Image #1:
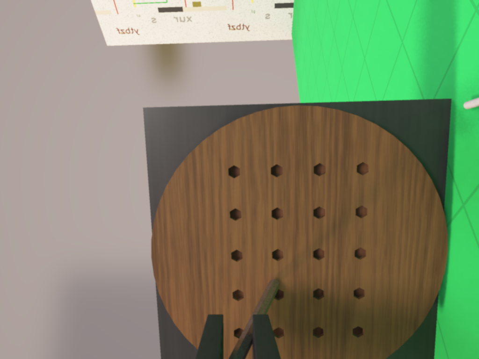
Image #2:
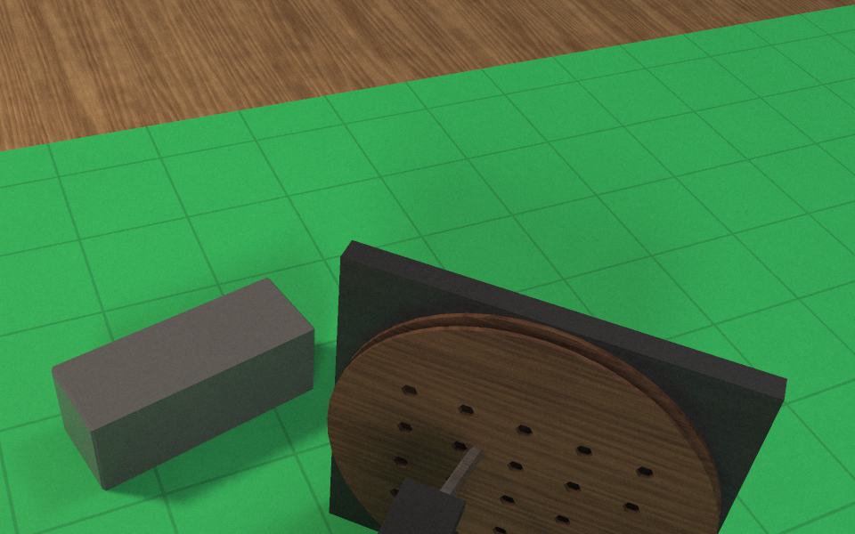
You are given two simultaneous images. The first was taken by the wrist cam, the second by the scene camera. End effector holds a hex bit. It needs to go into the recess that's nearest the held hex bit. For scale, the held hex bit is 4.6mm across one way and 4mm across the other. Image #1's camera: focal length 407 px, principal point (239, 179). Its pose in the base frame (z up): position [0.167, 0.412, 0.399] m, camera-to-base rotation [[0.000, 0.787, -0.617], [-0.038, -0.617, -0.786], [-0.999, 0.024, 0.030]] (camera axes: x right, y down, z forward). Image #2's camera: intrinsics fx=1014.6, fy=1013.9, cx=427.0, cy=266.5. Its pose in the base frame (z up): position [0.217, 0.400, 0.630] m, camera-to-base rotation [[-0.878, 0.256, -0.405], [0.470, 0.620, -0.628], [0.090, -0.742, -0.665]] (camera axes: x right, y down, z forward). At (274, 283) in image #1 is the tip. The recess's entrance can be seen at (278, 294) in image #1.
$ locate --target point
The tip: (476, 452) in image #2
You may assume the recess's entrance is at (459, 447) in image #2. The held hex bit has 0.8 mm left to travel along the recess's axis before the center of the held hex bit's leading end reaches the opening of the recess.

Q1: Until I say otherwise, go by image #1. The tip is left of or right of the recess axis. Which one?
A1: left
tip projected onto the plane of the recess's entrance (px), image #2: (477, 450)
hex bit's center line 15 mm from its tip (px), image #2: (458, 477)
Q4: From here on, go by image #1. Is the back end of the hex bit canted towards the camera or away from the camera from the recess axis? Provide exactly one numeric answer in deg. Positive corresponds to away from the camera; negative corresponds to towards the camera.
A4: +2.6
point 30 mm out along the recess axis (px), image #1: (284, 334)
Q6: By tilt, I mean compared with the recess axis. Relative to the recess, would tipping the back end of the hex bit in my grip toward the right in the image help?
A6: Yes
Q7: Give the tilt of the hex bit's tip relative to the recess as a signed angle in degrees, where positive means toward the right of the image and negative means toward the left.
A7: +18.2°
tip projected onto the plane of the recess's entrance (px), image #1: (274, 282)
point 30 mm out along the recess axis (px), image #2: (424, 526)
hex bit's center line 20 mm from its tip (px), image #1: (261, 310)
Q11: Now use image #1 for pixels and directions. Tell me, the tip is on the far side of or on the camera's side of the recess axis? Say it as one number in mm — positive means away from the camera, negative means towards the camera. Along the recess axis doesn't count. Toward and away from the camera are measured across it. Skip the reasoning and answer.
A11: -6
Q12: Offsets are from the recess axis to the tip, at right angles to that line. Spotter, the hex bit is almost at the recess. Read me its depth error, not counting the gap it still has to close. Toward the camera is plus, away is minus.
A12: +6 mm
